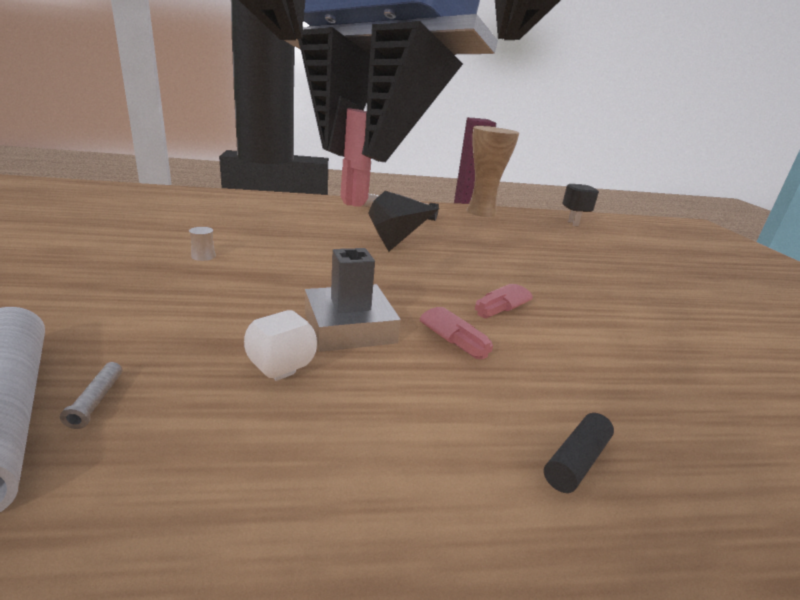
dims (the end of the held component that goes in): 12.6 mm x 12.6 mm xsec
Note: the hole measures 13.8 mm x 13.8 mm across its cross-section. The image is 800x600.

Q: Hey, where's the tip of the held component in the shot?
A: (353, 204)
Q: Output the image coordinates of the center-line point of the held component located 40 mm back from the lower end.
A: (360, 118)
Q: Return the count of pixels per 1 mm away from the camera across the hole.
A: 0.7
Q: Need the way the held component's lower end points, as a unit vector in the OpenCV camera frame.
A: [-0.12, 0.90, 0.42]
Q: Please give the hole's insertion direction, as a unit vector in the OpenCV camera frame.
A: [-0.10, 0.89, 0.45]
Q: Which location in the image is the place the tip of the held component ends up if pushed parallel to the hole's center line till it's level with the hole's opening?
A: (351, 255)
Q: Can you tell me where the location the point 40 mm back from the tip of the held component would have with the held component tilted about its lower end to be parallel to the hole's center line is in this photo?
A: (358, 118)
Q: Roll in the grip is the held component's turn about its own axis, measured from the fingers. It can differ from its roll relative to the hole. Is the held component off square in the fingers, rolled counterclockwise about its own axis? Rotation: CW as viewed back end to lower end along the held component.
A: No
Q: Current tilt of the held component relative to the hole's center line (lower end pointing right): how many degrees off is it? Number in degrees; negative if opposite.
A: -1
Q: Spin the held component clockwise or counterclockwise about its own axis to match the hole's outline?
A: Clockwise
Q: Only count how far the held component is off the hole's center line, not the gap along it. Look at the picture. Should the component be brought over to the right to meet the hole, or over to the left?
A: right
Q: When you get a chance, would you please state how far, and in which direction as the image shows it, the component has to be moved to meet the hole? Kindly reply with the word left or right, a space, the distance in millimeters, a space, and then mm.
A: right 1.2 mm
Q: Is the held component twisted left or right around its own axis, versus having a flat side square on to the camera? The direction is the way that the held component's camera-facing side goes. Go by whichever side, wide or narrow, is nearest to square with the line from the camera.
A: Right
